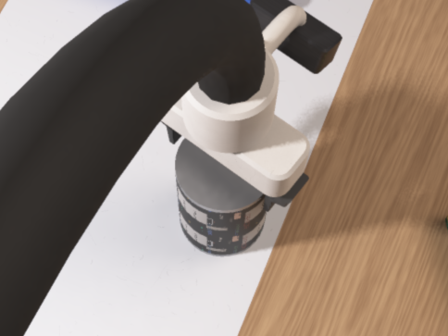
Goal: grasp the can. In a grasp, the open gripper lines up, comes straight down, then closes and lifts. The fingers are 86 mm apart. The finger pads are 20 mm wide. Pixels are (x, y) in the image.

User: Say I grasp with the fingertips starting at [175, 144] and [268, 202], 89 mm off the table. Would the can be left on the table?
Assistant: No
